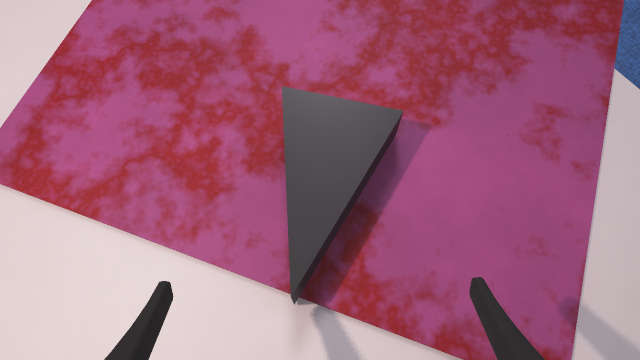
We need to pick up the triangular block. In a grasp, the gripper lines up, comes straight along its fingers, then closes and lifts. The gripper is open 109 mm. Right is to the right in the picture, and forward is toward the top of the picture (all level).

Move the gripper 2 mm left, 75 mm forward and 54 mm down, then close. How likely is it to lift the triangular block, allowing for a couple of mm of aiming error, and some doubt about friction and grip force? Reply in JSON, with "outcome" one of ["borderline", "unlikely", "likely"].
{"outcome": "borderline"}

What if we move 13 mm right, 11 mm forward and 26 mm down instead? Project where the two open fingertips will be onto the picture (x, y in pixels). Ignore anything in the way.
[224, 271] and [478, 268]

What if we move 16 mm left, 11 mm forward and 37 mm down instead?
[165, 277] and [407, 274]

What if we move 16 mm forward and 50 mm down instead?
[208, 271] and [434, 269]
